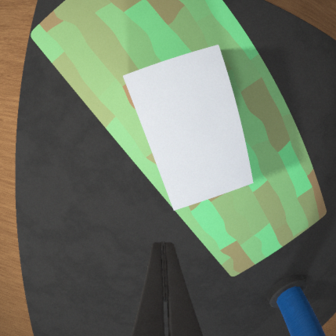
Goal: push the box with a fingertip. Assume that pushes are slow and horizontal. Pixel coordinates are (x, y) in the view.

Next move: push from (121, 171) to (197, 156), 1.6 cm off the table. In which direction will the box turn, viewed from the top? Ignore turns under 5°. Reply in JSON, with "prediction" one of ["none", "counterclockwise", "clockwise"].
{"prediction": "counterclockwise"}
